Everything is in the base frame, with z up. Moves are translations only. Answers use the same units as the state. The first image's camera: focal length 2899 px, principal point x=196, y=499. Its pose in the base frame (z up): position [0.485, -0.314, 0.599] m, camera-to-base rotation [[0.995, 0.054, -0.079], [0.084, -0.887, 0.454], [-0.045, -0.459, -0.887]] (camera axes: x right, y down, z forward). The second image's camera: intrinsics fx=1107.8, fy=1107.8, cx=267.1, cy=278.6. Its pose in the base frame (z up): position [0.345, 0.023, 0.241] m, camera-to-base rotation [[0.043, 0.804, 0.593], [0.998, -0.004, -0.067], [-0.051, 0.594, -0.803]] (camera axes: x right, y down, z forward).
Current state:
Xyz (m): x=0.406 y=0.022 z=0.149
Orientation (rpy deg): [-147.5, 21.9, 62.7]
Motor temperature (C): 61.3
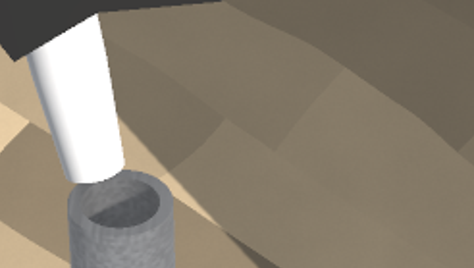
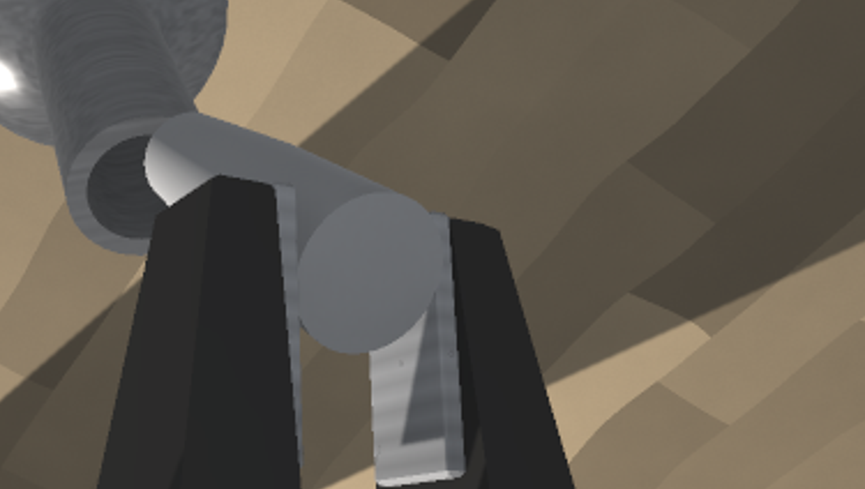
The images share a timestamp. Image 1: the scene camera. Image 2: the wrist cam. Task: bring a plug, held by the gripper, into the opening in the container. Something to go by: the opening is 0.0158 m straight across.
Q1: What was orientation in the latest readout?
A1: [-147.5, 21.9, 62.7]

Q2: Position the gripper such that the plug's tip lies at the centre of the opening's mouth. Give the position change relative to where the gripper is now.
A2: x=0.006 y=-0.006 z=-0.002

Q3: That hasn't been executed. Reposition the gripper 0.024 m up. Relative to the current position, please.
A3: x=0.000 y=0.000 z=0.024
